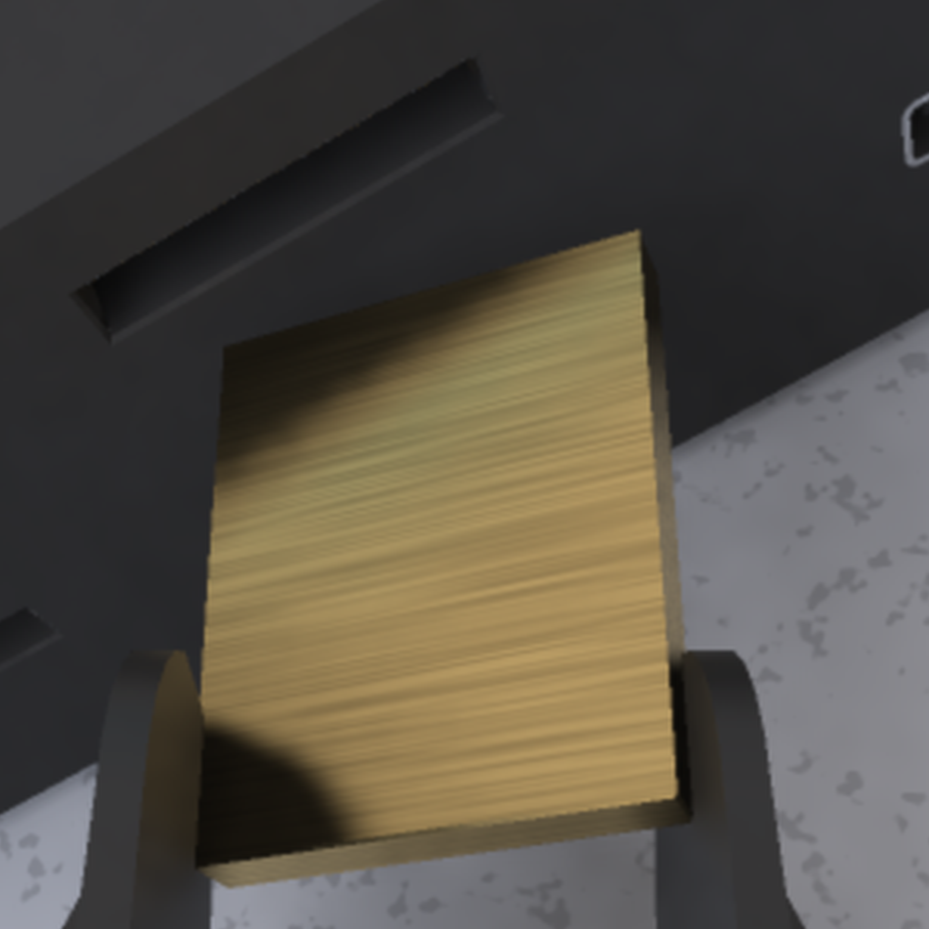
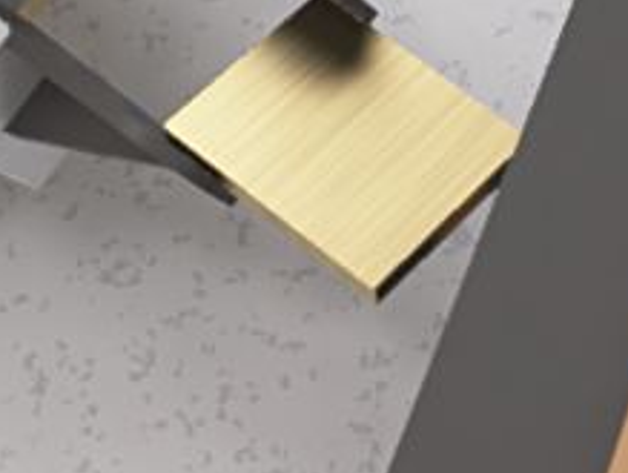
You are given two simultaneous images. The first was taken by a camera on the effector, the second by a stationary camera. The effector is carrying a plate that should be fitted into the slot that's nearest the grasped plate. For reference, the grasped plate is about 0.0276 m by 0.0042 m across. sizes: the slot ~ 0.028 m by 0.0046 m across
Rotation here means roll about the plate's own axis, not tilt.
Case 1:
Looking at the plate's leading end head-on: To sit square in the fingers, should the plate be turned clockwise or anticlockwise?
Anticlockwise
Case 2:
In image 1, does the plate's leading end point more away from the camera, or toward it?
Away
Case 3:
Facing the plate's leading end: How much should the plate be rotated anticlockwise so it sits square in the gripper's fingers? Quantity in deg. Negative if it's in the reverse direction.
+23
